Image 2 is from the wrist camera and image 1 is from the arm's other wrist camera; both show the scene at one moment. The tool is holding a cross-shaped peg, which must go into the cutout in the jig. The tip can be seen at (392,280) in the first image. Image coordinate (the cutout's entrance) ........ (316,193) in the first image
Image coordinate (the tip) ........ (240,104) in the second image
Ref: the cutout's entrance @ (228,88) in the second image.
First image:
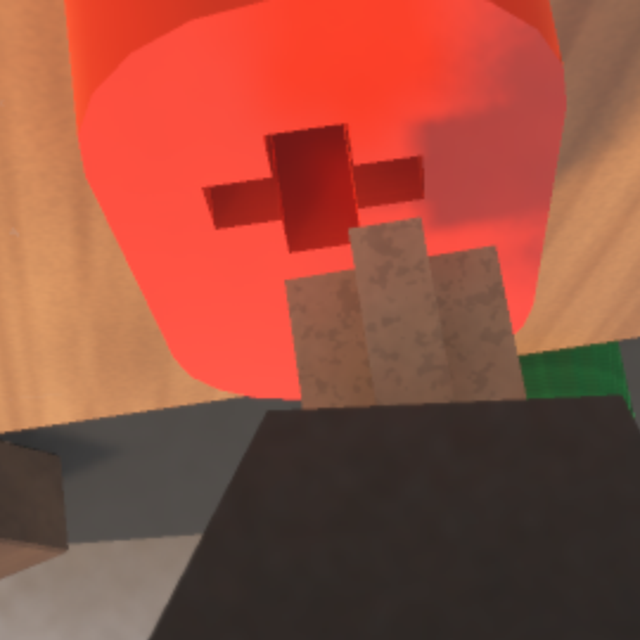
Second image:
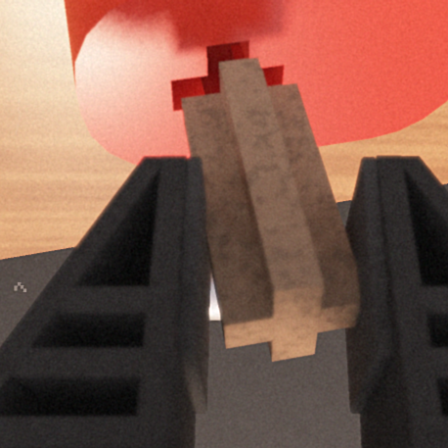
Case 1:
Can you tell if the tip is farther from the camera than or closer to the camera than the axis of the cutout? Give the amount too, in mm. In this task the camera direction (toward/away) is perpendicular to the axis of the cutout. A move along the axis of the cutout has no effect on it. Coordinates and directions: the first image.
0.0 mm
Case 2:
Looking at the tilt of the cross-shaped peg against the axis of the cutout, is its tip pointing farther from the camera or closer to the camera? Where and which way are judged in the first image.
farther
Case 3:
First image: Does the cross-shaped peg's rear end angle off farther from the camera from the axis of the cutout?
no
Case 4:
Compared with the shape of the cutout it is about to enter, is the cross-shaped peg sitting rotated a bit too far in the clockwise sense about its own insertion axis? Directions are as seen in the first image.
No
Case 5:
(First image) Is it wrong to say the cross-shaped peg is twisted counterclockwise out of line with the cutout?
No
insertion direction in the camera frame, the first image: [-0.15, -0.96, 0.25]
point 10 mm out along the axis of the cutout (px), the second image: (247,151)
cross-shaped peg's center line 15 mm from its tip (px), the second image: (267,213)
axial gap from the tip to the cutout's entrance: 6.5 mm
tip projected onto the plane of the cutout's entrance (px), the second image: (227,63)
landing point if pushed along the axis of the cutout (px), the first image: (376,184)
